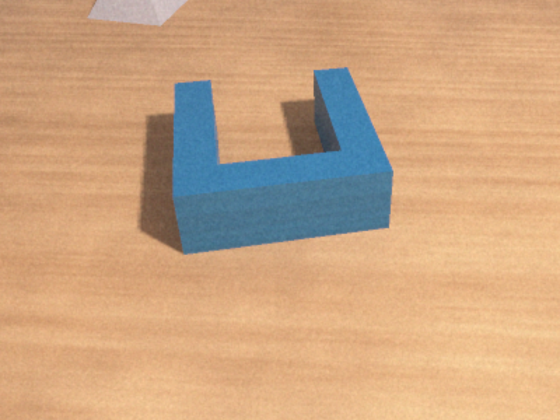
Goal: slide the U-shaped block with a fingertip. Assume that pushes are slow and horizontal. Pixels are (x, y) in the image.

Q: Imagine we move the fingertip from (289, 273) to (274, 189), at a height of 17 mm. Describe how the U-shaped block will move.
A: It slides along with almost no turn.
